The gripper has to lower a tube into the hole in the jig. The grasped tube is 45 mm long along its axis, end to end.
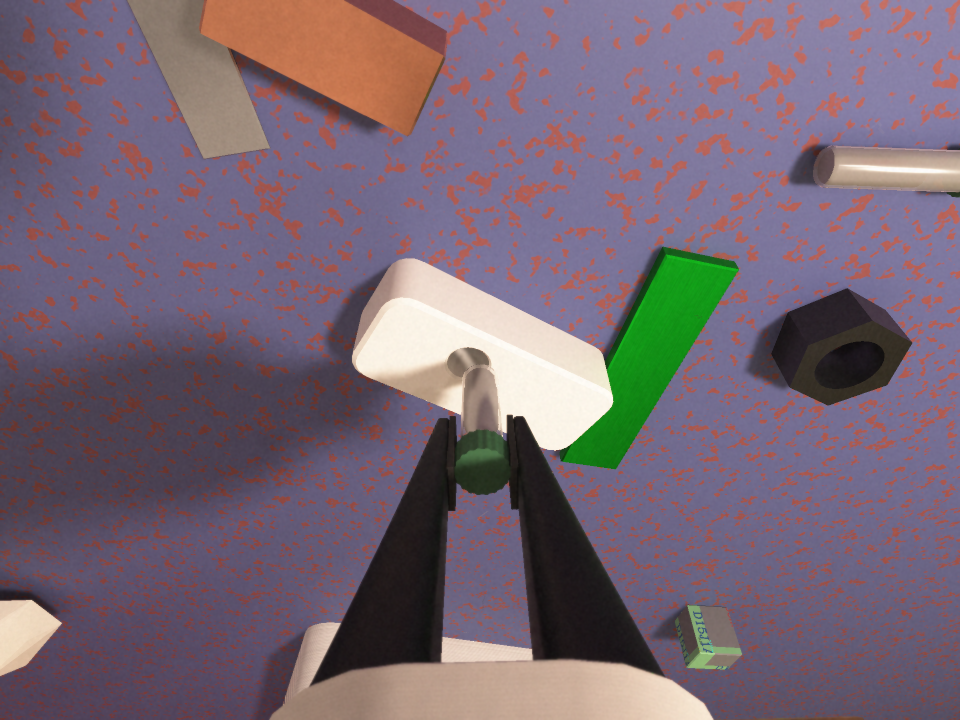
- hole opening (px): (467,364)
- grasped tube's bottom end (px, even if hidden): (480,378)
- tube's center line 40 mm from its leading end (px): (482,458)
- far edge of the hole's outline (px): (468,379)
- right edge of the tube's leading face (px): (496,378)
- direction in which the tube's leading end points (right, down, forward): [-0.01, -0.45, 0.90]
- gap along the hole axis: 8.1 mm
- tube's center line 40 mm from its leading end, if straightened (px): (481,491)

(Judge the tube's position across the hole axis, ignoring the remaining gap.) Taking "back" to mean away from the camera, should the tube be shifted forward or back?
back

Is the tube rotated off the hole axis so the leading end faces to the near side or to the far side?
far side

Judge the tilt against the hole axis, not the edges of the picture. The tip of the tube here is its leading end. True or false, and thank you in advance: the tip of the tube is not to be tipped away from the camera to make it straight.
True

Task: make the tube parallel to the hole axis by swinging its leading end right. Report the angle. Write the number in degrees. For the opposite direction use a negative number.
0

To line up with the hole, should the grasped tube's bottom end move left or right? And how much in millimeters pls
left, 3.7 mm

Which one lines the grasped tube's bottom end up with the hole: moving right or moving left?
left
